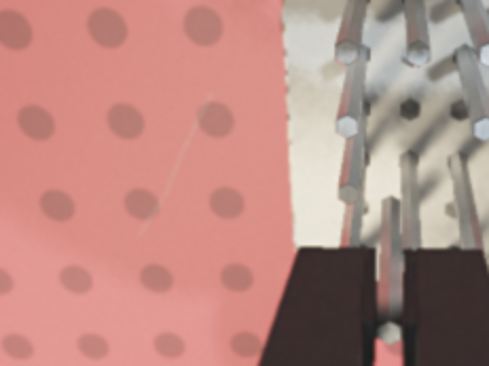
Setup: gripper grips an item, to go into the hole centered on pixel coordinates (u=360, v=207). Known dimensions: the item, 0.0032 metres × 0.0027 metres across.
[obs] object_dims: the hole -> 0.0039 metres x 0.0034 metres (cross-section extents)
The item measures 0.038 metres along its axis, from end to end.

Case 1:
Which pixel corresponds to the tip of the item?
x=390, y=203
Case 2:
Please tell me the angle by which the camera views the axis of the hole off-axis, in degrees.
24.8
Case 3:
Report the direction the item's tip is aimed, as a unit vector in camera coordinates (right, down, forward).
[0.01, -0.47, 0.88]
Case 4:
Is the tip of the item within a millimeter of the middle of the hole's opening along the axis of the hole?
no
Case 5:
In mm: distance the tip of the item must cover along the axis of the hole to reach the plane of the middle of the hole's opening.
16.6 mm
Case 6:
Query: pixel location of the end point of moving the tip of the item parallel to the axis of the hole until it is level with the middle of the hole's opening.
x=391, y=162
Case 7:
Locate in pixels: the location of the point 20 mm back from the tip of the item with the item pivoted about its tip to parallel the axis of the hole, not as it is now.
x=389, y=269
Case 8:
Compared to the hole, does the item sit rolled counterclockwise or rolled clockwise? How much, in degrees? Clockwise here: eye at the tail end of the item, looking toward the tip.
Can't tell exactly from this view: probably between 15.0° clockwise and 15.0° counterclockwise. I'd look again from closer, or from another side.
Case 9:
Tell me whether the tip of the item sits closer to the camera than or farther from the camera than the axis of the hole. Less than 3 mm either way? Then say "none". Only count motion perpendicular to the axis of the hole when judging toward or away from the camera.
closer
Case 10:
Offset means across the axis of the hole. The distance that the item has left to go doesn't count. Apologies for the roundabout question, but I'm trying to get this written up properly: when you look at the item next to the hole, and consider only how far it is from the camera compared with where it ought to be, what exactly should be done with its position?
Move it farther from the camera
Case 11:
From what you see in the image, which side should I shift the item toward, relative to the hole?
The left
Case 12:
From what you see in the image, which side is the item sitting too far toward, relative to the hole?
The right
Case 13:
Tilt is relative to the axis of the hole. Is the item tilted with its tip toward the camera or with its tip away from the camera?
It's tilted 3.0° with its tip away from the camera.
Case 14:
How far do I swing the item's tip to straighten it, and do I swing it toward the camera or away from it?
3.0°, toward the camera
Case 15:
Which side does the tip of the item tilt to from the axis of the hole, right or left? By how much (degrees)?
0.0°
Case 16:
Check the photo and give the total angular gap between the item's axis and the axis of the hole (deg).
3.0
